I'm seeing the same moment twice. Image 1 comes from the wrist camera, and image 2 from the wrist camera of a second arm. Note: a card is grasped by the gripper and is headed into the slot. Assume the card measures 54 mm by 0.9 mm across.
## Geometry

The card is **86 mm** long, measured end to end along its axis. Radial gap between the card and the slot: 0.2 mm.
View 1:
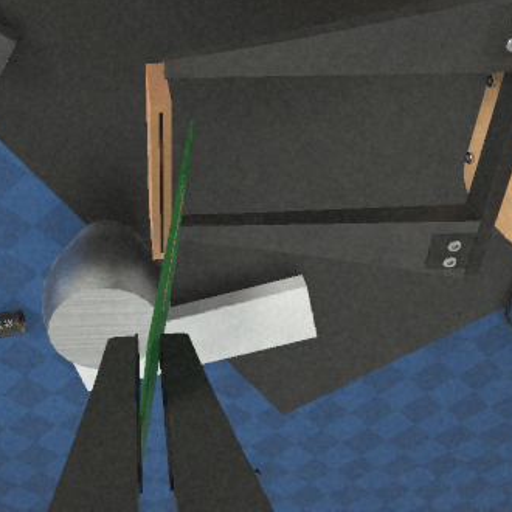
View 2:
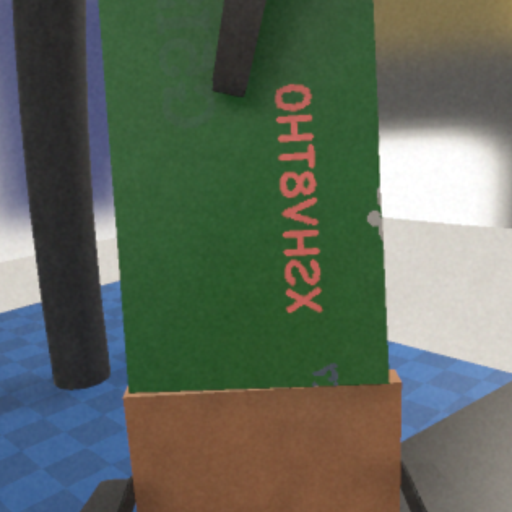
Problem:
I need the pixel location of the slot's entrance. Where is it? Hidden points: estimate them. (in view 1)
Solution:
[161, 187]
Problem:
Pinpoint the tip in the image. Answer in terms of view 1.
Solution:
[183, 193]
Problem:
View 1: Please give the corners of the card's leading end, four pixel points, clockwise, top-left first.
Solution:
[190, 123], [193, 124], [177, 254], [174, 254]
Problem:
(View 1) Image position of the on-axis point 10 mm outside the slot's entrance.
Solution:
[163, 205]
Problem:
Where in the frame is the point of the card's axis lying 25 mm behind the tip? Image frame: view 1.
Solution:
[174, 242]
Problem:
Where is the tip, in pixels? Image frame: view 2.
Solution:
[257, 388]
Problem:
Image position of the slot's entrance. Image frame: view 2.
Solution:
[262, 383]
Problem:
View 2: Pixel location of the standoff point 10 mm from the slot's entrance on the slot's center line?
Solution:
[260, 340]
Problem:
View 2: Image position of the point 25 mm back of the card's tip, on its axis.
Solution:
[249, 268]
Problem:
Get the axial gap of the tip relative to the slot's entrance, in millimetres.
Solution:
2.2
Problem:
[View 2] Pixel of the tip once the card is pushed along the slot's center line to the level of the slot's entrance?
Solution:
[257, 398]
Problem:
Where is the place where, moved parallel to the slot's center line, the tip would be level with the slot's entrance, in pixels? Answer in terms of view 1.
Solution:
[182, 189]
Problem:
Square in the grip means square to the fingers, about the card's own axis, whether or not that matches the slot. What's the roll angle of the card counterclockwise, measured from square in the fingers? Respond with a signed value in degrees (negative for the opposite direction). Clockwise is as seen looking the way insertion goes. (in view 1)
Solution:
-6
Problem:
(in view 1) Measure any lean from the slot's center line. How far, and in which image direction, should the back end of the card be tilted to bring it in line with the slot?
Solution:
11° to the right
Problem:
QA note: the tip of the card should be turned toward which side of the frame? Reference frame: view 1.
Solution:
Left
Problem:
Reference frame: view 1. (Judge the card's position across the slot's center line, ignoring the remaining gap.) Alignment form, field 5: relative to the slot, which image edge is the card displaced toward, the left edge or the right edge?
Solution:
Right edge
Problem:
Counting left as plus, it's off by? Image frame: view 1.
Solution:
-6.7 mm
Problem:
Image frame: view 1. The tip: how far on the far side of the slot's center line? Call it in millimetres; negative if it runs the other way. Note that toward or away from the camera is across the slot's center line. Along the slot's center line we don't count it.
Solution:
2.0
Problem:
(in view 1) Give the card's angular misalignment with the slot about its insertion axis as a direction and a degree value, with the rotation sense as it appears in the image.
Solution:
clockwise 5 deg
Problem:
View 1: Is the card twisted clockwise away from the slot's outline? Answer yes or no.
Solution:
Yes
